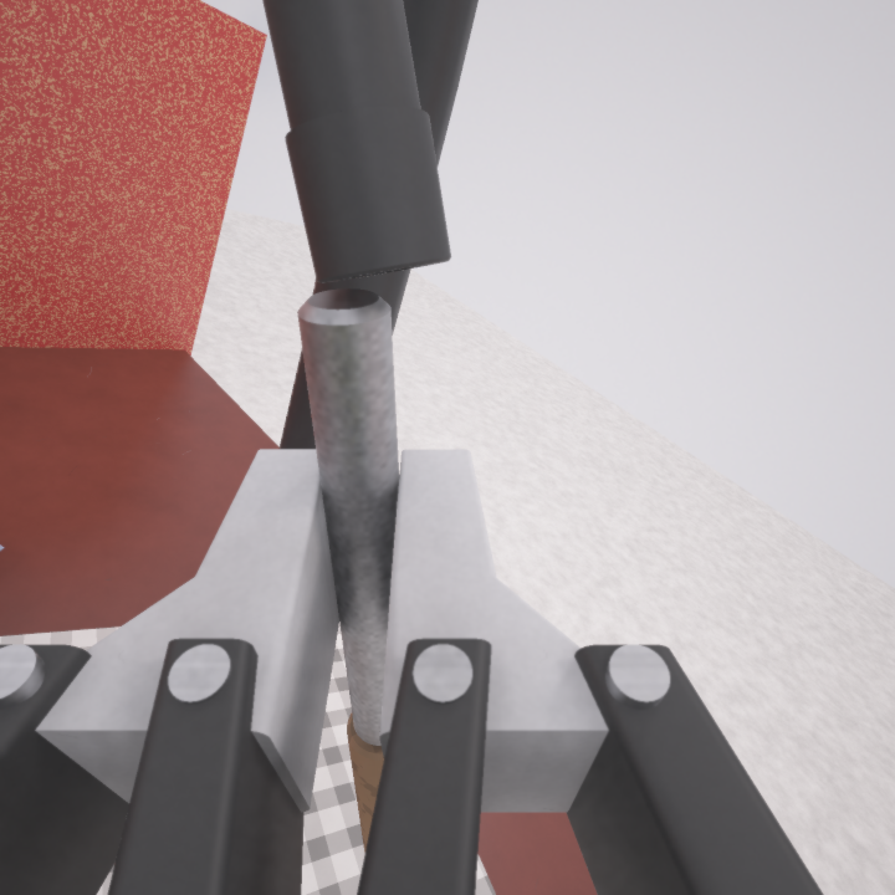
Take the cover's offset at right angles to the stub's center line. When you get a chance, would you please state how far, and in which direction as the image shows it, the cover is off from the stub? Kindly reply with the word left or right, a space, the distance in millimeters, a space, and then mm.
right 4.0 mm
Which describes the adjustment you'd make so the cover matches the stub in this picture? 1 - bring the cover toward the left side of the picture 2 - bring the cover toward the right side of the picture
1
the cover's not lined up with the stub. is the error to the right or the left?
to the right
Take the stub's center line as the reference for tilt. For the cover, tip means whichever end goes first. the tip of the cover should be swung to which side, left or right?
left
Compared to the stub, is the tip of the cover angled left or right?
Right.
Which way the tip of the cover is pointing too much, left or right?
It points too much to the right.
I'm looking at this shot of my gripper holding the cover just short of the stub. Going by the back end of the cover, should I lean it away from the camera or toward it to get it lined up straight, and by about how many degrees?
Toward the camera, 16°
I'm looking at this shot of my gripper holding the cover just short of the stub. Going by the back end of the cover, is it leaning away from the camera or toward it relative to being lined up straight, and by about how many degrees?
Away from the camera, 16°
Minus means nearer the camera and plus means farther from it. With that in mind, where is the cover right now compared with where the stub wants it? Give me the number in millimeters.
+1.5 mm
